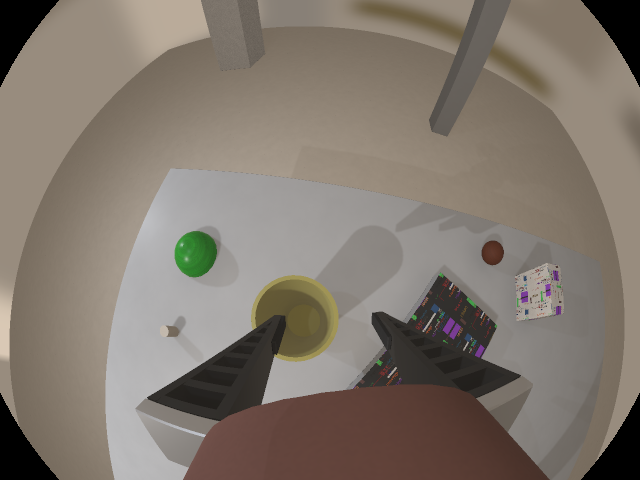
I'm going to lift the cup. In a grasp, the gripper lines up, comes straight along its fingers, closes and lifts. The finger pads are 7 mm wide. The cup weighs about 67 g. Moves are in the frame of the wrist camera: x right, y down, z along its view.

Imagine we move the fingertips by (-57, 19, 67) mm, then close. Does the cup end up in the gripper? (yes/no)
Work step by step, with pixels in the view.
Open fingertips: (238, 310) and (291, 312)
Their height above the table: 82 mm
Way in: clear.
The fingers overlap it by 35 mm from their tips.
Width at the pads: 7 mm
Once gripped, the pads press on it about 10° from head-on.
Weight: about 67 g
Center of mass: (300, 319)
The pads can hold that.
Answer: yes

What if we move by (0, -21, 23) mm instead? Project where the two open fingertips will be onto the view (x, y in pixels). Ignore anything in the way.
(290, 278) and (365, 276)

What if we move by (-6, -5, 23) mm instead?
(281, 302) and (355, 300)

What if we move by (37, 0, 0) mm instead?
(348, 321) and (426, 313)

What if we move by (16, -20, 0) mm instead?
(313, 288) and (399, 284)

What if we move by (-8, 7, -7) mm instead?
(270, 335) and (360, 333)

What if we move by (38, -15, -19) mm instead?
(356, 306) and (445, 297)

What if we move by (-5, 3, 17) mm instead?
(282, 316) and (358, 314)

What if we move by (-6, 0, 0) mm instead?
(276, 321) and (362, 319)
